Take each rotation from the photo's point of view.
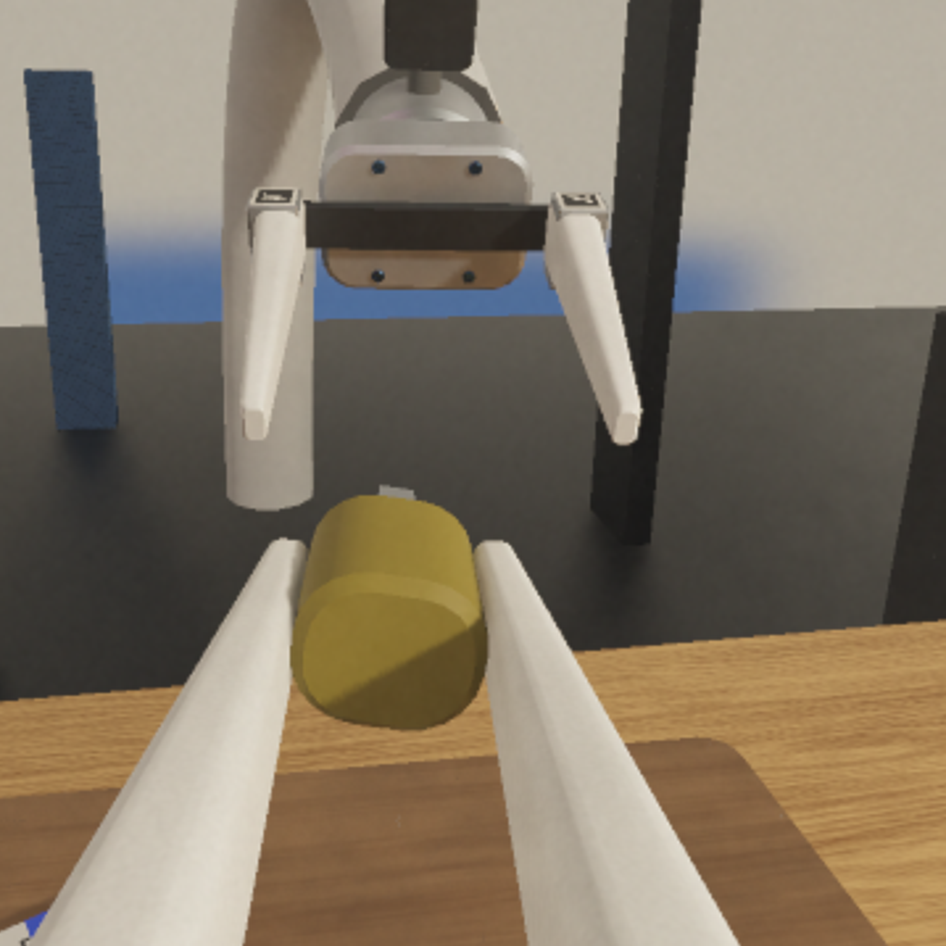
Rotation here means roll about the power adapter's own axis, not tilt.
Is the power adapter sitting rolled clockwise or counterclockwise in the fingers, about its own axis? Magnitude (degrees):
clockwise, 9°
